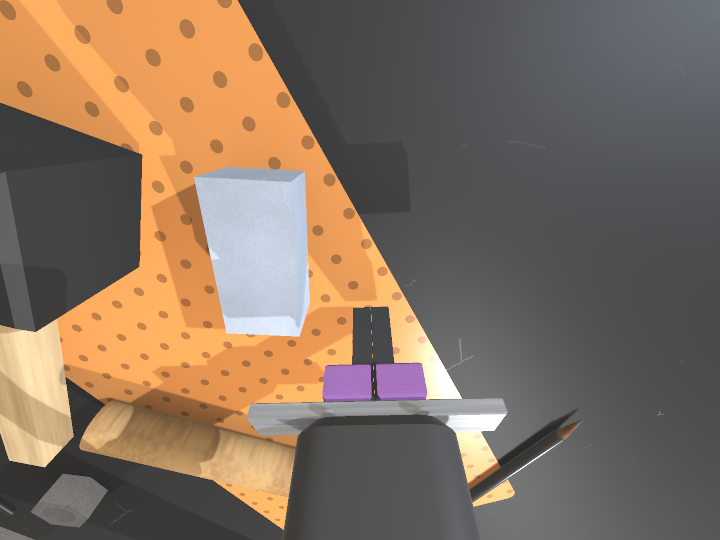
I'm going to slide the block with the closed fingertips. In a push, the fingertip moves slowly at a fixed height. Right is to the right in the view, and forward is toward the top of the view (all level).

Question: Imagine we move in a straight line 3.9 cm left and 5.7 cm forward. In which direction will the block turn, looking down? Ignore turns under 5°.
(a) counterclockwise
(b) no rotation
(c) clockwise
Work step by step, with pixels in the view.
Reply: The push goes from (371, 317) to (283, 211).
In the view, it goes mostly up.
The center of mass is at (264, 254).
The push's line passes right of the center of mass.
Pushing up, right of the center of mass, turns it counterclockwise.
Answer: a
